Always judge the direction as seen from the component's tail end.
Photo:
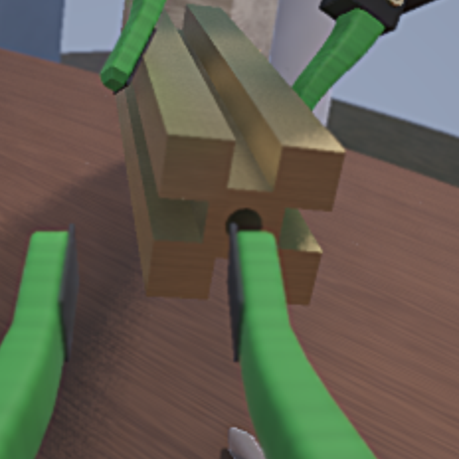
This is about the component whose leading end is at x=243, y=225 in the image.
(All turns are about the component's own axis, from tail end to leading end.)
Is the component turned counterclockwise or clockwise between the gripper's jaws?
Clockwise

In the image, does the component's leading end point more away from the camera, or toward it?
Toward
